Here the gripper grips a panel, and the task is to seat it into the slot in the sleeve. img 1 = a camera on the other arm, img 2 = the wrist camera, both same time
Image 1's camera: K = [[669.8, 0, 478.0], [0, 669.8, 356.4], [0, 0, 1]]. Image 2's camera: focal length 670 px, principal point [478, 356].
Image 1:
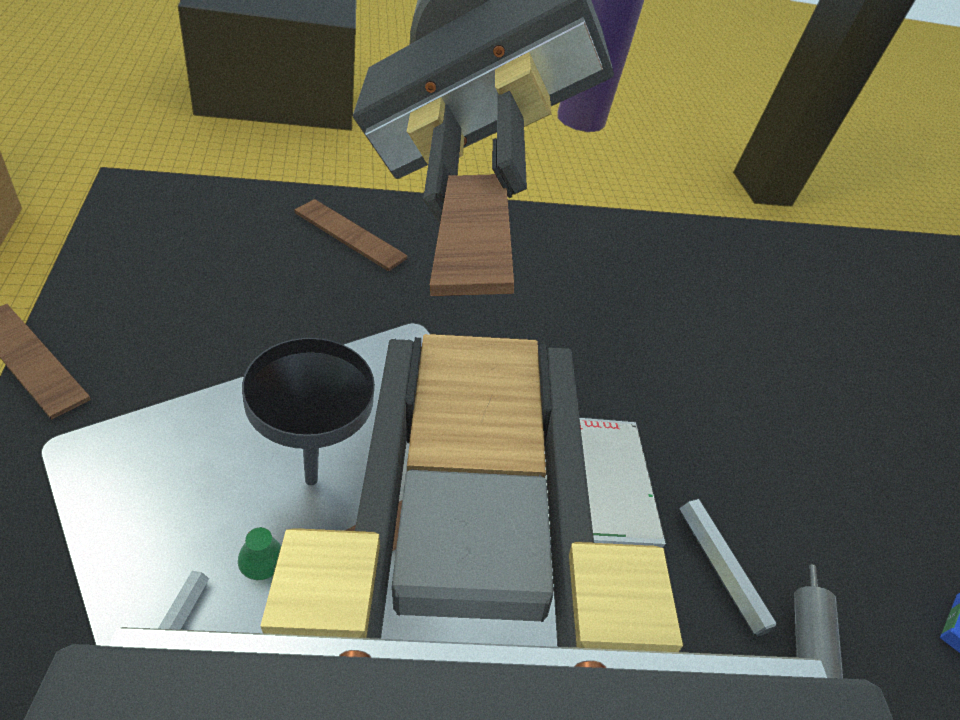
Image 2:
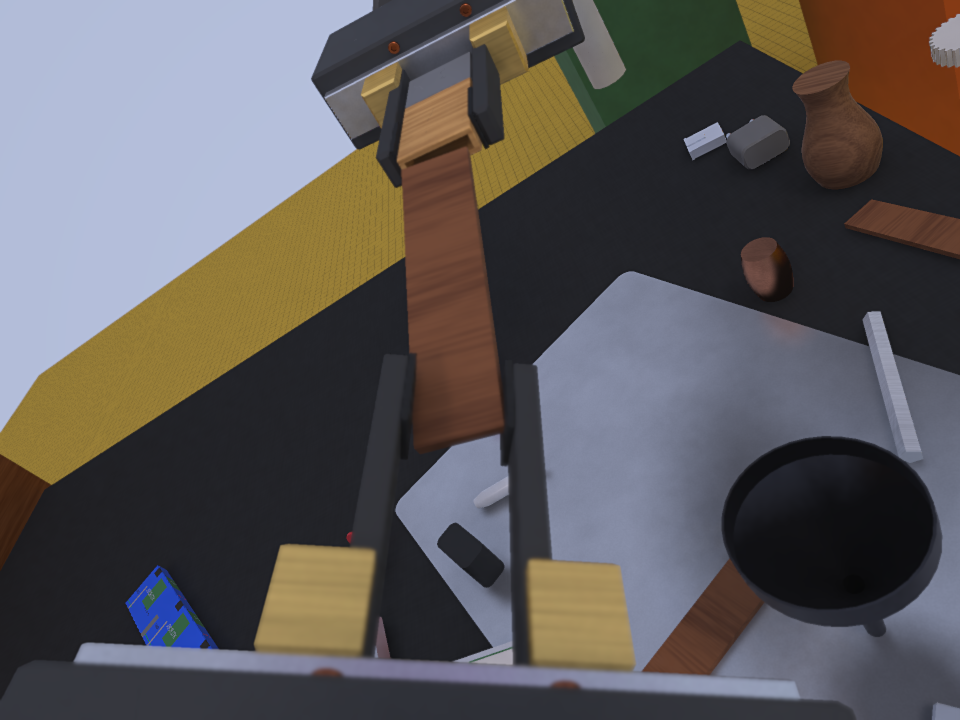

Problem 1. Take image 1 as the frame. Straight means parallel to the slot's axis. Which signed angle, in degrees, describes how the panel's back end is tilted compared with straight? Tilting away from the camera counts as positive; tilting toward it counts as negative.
+12°

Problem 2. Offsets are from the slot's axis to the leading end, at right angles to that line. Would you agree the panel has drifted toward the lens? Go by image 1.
Yes

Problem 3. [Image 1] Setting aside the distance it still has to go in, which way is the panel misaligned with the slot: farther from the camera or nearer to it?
Nearer

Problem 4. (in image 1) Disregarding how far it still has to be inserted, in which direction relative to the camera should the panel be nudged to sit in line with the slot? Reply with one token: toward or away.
away

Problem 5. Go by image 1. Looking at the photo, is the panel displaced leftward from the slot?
Yes
